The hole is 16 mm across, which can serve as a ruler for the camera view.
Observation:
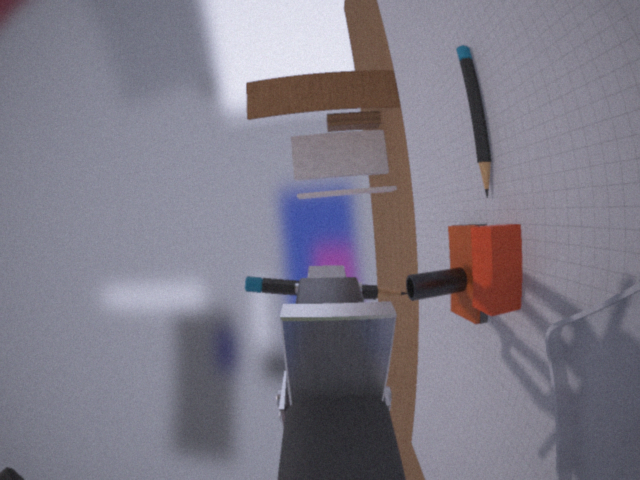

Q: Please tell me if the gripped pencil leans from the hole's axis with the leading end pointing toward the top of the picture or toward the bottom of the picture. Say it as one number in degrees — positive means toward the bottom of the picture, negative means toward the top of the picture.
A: 9
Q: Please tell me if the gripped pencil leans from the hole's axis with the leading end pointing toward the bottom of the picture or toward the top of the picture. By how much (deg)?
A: Down, 9°
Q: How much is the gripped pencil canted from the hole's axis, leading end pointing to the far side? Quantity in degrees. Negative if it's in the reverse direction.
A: 5
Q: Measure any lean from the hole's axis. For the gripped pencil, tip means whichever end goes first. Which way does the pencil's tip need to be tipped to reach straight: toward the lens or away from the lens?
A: Toward the lens, by 5°.
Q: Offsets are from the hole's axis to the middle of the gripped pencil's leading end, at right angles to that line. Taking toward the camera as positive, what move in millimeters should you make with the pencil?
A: -7 mm
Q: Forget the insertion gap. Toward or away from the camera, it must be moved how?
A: Away from the camera
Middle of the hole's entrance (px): (410, 287)
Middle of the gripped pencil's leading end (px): (407, 293)
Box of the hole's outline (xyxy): [406, 277, 414, 298]
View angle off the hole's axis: 69°
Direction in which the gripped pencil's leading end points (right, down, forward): [0.99, 0.09, 0.12]
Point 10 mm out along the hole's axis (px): (398, 289)
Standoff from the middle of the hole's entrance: 6 mm
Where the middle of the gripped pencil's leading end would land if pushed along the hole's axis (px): (414, 292)
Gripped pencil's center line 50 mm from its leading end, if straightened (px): (341, 302)
